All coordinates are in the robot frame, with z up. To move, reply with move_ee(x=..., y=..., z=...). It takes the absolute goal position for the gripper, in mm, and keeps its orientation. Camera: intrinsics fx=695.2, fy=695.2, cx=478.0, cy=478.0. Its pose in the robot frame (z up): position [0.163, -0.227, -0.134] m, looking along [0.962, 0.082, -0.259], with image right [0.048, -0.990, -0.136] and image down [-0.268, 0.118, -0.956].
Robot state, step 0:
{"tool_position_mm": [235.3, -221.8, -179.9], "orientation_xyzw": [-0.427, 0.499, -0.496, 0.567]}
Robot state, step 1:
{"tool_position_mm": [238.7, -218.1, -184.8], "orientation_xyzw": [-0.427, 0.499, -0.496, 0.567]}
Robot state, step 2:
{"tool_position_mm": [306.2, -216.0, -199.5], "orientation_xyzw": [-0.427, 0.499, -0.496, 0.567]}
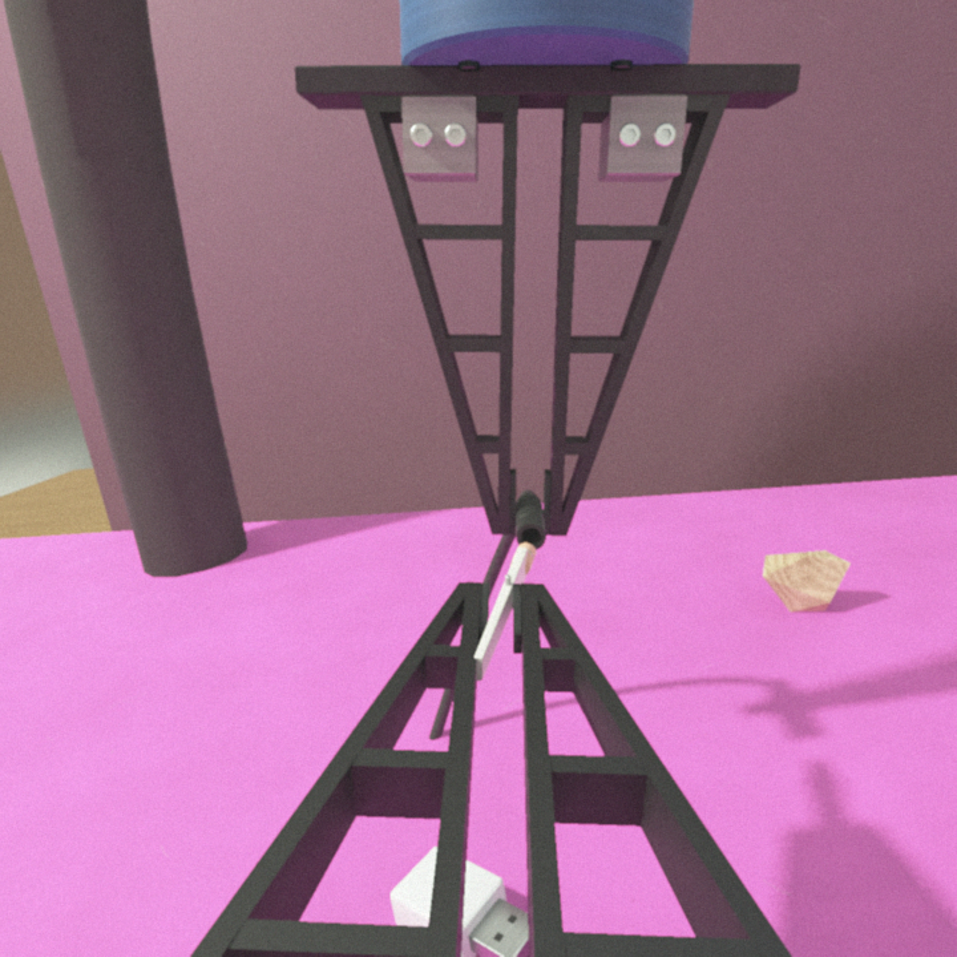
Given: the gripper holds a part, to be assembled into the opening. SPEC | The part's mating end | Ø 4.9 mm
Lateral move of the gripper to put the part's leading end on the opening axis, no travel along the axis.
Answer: move_ee(x=306.2, y=-217.4, z=-200.0)
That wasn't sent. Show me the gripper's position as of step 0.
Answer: [235.3, -221.8, -179.9]
